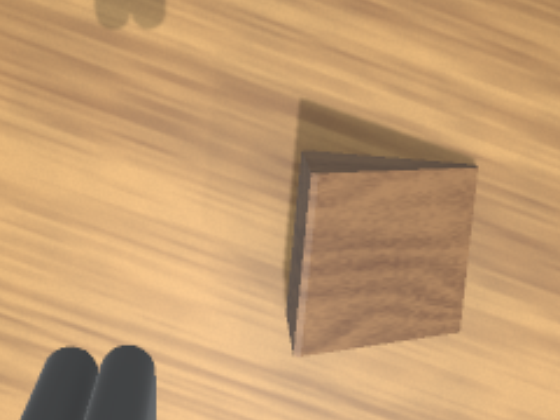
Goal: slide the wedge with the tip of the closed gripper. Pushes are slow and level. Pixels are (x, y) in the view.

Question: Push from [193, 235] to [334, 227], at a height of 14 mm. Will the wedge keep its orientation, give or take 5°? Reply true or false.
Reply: false
